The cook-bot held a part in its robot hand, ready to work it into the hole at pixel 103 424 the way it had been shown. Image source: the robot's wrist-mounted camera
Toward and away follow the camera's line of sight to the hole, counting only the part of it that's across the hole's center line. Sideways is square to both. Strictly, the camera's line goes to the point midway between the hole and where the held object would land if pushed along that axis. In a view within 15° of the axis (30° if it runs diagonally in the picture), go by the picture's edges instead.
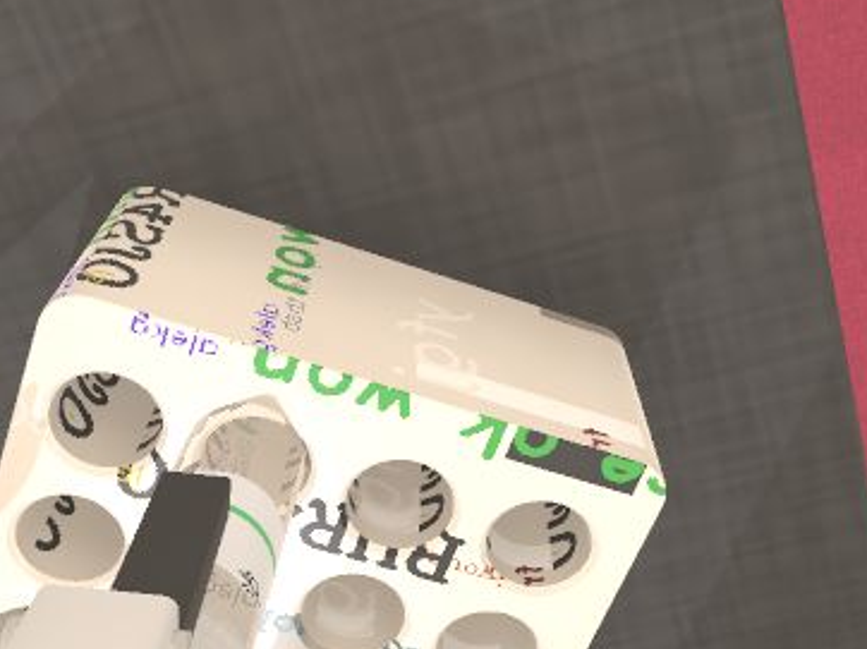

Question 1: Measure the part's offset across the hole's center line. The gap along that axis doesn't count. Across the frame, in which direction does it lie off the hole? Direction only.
right
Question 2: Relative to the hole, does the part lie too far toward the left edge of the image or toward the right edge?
It lies too far toward the right edge.
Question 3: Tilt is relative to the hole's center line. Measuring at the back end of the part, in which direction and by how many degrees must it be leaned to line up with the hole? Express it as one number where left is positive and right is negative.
-5°
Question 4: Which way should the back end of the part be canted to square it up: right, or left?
It should be canted right.
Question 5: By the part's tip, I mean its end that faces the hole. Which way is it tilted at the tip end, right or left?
right
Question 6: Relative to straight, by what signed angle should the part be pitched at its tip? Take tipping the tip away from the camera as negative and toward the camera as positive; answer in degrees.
+7°
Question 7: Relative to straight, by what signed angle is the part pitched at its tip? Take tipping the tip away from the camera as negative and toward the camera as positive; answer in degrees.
-7°
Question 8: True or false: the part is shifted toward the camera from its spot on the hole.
True
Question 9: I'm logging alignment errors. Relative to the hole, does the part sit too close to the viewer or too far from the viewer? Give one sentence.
It sits too close to the viewer.
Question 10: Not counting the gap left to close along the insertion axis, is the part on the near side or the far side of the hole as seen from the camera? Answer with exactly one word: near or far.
near
